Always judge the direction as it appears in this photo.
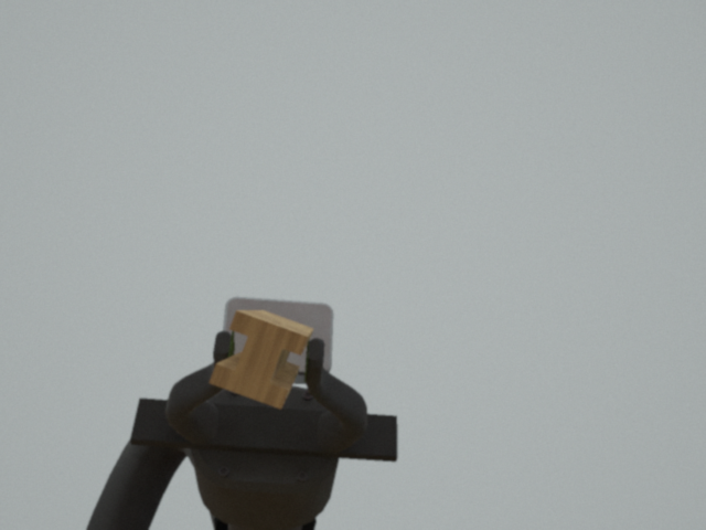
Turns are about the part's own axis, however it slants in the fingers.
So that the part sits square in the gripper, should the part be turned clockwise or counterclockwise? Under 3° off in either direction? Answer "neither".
Counterclockwise
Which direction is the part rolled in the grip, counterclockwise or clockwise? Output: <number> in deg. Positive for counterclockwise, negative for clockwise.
-15
